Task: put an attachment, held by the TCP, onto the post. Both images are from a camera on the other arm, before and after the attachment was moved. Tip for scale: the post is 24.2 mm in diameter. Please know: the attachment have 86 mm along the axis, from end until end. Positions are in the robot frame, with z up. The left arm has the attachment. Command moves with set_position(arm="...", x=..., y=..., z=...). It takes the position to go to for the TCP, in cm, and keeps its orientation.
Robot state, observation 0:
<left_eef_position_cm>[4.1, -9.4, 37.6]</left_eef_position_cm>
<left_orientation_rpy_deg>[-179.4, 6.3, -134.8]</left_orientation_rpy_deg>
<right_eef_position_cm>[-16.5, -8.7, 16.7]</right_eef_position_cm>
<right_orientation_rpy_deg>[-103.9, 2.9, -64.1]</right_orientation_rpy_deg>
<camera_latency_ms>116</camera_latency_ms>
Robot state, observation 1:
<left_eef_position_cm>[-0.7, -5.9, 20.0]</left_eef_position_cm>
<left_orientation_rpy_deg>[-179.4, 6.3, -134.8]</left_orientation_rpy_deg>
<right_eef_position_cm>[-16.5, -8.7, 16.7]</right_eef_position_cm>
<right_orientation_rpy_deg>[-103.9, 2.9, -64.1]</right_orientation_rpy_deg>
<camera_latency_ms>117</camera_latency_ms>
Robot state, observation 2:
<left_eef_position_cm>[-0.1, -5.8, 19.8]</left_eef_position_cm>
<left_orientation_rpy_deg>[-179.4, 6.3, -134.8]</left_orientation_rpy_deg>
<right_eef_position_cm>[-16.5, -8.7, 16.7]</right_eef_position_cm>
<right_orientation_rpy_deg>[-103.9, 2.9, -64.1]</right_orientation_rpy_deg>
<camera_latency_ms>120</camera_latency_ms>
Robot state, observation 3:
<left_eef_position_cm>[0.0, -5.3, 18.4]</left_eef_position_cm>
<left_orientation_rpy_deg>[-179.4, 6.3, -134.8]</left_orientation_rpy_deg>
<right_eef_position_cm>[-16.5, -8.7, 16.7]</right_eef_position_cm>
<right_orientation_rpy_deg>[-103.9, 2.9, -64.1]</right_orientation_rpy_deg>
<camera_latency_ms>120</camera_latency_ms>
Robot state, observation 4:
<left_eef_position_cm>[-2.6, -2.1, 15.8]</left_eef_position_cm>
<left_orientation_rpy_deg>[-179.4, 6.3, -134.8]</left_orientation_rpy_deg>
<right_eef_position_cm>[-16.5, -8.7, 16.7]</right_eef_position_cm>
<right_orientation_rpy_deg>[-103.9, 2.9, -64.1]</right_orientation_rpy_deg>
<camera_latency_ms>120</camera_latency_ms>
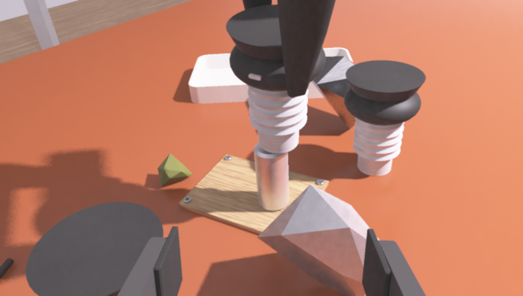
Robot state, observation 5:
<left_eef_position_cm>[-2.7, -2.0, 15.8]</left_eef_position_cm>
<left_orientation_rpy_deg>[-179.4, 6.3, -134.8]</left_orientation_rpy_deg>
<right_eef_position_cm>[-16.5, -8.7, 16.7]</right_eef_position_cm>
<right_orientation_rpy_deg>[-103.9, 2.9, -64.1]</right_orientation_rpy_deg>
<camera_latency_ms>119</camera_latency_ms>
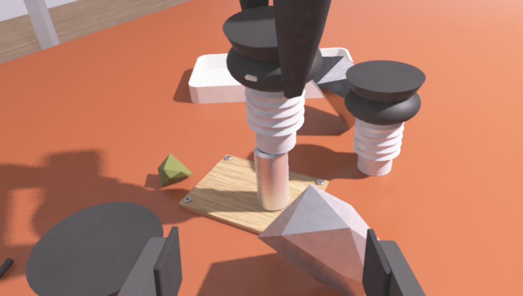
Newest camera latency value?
119 ms
